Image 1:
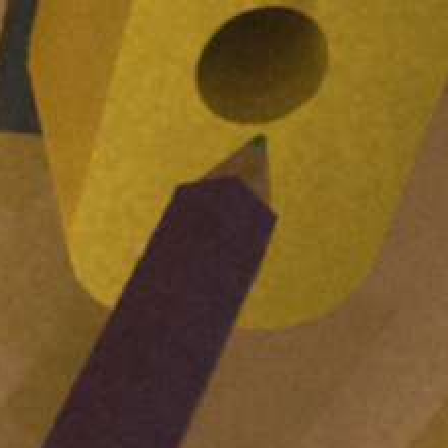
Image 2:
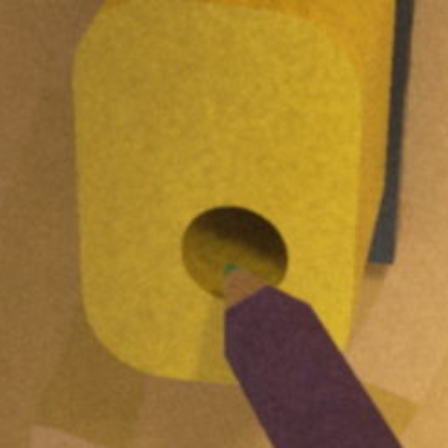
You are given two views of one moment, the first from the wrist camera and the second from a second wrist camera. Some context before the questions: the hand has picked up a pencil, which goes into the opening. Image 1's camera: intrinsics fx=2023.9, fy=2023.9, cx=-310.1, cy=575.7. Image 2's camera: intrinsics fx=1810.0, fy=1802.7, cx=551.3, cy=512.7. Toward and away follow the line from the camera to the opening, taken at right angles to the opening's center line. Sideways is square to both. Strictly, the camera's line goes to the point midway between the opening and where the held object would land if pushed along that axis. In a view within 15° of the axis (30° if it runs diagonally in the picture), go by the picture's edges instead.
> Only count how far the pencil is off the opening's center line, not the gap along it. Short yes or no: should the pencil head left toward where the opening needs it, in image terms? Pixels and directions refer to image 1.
No
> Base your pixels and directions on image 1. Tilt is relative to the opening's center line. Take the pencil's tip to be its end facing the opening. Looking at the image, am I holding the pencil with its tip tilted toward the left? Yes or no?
No
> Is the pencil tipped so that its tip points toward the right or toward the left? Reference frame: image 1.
Its tip points toward the right.
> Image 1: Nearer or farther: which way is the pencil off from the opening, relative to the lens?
Farther
